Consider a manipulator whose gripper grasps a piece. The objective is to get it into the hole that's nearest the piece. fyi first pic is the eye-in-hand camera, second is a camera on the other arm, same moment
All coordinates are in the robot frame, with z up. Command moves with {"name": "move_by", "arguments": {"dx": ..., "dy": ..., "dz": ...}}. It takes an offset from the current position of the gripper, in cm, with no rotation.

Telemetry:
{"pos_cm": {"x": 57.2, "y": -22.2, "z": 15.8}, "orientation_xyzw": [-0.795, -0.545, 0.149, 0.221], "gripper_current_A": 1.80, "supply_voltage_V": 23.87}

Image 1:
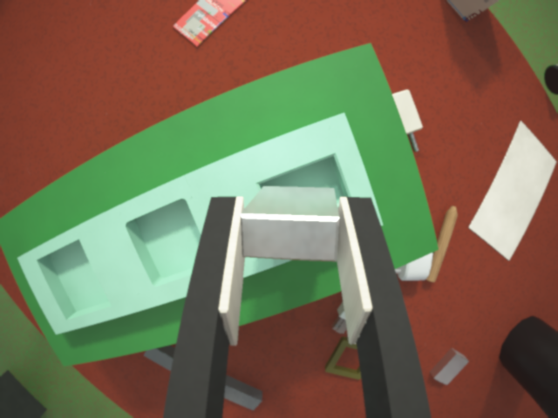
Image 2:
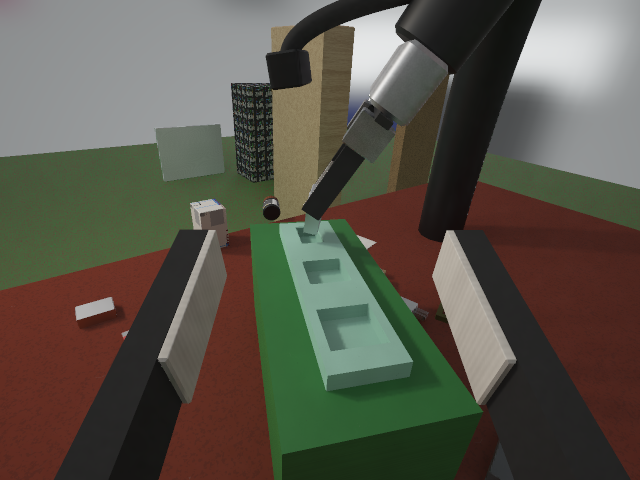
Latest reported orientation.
[-0.795, -0.545, 0.149, 0.221]

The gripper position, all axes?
{"x": 57.2, "y": -22.2, "z": 15.8}
